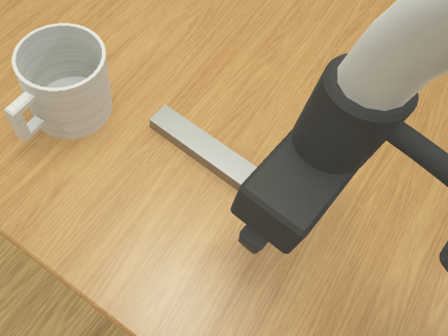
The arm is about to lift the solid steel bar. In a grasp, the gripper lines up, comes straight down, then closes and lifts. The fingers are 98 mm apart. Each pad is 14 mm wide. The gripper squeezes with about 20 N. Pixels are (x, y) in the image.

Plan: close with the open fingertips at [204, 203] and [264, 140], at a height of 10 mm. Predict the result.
It's held firmly, and lifts cleanly.
